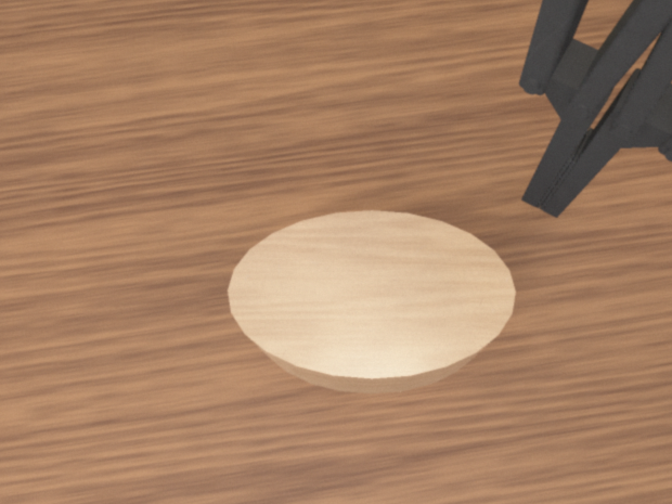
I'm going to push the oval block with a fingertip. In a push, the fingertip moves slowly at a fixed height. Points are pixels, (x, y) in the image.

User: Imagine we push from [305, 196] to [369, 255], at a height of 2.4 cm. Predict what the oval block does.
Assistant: It slides, and turns clockwise by about 15° (seen from above).
